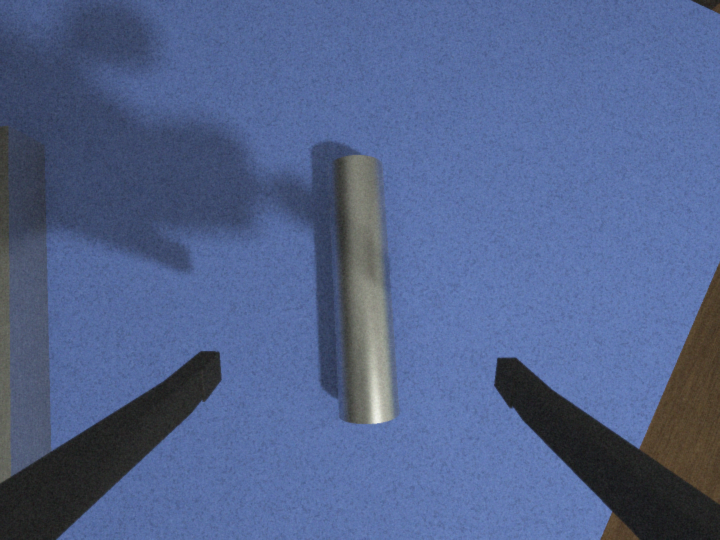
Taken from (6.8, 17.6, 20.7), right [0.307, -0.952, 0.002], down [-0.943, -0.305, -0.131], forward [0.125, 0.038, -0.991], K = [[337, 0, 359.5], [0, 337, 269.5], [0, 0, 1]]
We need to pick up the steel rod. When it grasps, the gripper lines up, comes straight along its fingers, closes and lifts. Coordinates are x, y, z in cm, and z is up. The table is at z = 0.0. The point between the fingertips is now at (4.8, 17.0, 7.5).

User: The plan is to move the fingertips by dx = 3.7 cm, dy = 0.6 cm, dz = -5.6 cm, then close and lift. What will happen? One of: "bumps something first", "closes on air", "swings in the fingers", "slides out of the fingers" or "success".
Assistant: success
